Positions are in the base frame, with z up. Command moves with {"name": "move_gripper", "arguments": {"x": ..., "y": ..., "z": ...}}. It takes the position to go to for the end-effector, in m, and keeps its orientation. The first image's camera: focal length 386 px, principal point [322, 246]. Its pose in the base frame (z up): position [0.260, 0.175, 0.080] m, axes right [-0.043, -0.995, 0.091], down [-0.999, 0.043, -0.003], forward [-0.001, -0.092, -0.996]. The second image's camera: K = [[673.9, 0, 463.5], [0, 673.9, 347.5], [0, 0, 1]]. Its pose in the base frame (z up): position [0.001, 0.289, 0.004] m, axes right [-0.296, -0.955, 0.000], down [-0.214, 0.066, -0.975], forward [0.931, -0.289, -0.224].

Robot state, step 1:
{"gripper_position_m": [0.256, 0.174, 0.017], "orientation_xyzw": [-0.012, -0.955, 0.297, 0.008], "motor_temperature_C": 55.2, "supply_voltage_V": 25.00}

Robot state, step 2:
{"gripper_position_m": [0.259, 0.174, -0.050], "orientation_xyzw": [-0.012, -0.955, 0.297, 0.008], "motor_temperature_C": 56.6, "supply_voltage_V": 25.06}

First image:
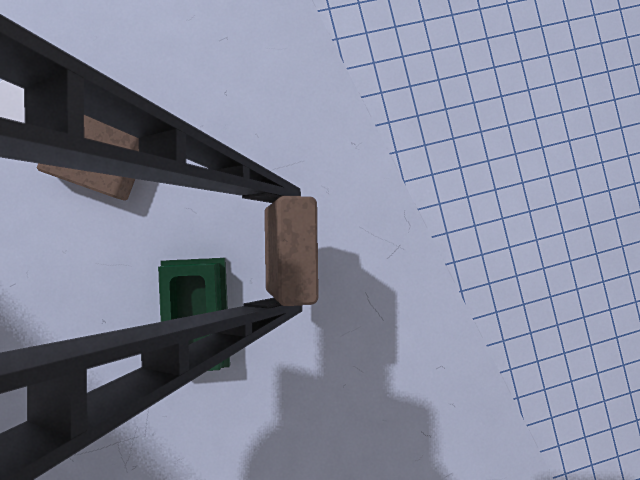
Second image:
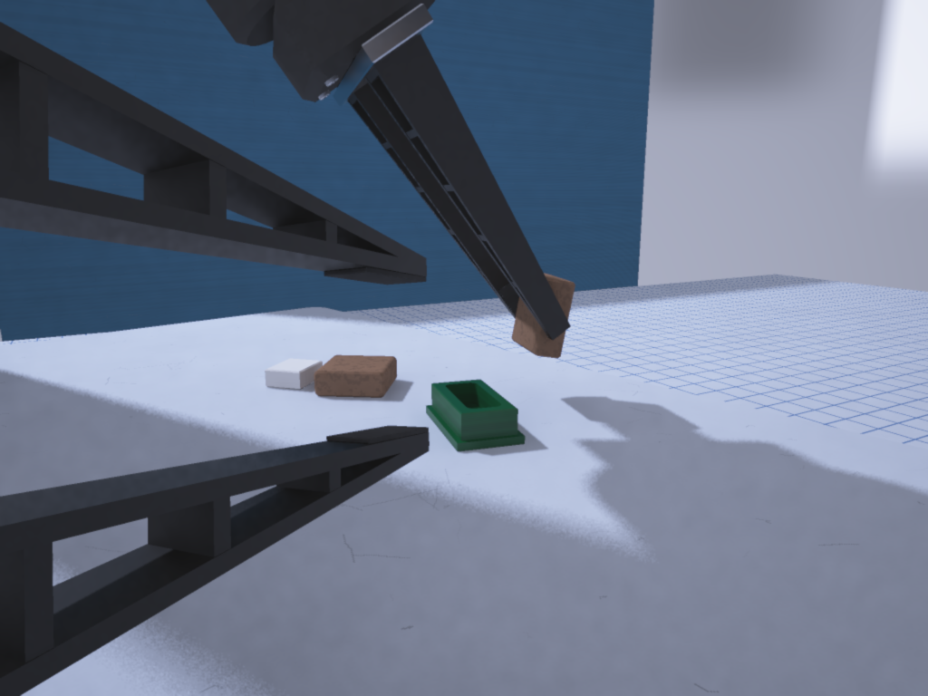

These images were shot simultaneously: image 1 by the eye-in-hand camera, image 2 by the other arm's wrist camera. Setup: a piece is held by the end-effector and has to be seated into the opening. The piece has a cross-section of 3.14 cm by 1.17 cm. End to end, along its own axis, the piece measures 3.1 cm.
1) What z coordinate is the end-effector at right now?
-0.050 m
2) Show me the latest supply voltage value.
25.06 V
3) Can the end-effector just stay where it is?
{"name": "move_gripper", "arguments": {"x": 0.259, "y": 0.174, "z": -0.050}}
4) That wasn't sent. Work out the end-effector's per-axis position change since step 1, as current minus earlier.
[0.003, 0.000, -0.067]
